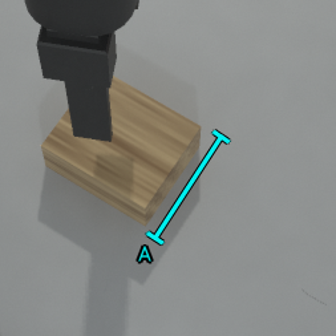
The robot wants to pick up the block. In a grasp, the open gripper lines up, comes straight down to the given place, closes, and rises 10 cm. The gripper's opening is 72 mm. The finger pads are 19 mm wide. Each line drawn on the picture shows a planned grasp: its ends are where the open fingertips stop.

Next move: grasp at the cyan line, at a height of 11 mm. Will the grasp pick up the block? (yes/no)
no
